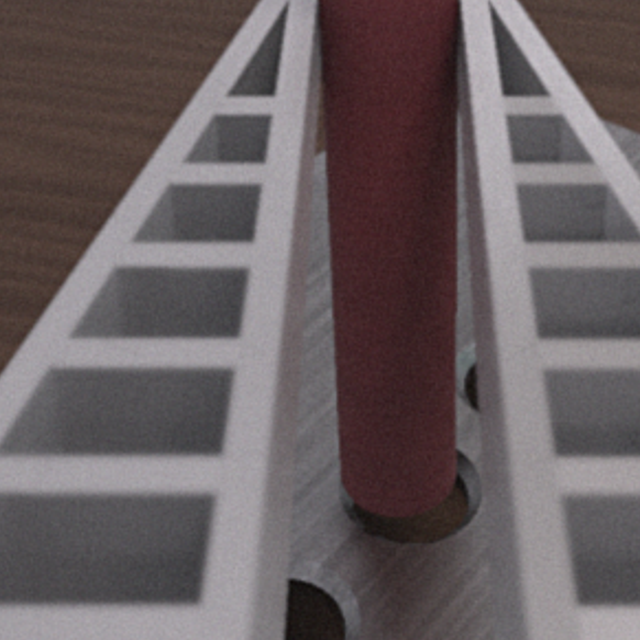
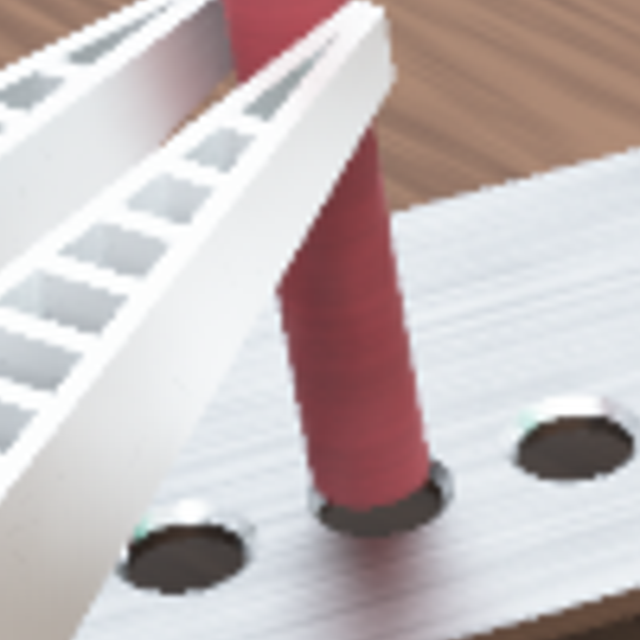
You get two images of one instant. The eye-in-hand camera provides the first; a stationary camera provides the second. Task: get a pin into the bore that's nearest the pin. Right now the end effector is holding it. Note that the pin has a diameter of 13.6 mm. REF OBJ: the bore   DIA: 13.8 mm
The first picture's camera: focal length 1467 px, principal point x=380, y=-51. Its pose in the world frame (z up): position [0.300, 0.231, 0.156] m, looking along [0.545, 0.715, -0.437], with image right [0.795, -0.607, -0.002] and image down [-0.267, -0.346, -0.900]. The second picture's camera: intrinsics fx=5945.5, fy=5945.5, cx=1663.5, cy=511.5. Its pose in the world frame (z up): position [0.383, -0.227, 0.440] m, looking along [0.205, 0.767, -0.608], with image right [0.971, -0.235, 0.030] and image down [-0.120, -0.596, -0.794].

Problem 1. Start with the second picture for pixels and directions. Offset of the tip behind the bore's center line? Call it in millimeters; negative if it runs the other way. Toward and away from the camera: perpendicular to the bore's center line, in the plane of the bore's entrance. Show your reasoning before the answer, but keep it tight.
The second picture: tip at x=370, y=470, bore at x=381, y=492
The first picture: tip at x=397, y=469, bore at x=410, y=487
Let g be the gap along the axis, d the offset away from the second picture's camera, and s the offset to the right in the second picture
s ≈ -0.9 mm
In the second picture it looks 2.6 mm out along the axis: 0.8 g + 0.6 d = 2.6
In the first picture it looks -1.5 mm across the axis (right is positive): -0.63 d + 0.77 s = -1.5
Solving: g = 2.3 mm, d = 1.3 mm
=> 1.3
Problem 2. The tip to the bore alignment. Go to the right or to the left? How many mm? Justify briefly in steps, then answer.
Tip at x=370, y=470, bore at x=381, y=492
Gap along the axis ≈ 2.3 mm
Pushed straight in, it lands at x=372, y=486
Its miss has a component of 7.8 px to the left
Scale that way ≈ 8.95 px/mm
Offset = 7.8 / 8.95 = 0.9 mm
=> Right, 0.9 mm
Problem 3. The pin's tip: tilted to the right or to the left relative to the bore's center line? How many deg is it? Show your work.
Tip at x=370, y=470
50 mm back along its center line: x=307, y=111
If it were straight, that would be at x=323, y=104
The difference has a component of 17.4 px to the left
At about 9.4 px/mm, that's 17.4 / 9.4 = 1.9 mm
Its top leans asin(1.9 / 50) = 2° that way, so its tip points to the right
=> Right, 2°
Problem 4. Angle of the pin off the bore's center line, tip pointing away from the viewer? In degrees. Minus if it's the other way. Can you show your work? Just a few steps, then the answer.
If it were straight, the pin would be seen about 54° from end-on
It's seen about 52° from end-on
Its top leans 54 - 52 = 2° toward the viewer, so its tip points away from the viewer
=> 2
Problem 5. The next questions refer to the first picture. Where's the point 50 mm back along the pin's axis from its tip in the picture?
x=390, y=113
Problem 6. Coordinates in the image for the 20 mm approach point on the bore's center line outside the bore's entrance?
x=411, y=354
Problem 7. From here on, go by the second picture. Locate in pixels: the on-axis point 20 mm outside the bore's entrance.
x=363, y=350
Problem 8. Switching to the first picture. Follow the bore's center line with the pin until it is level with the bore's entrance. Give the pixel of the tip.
x=397, y=484
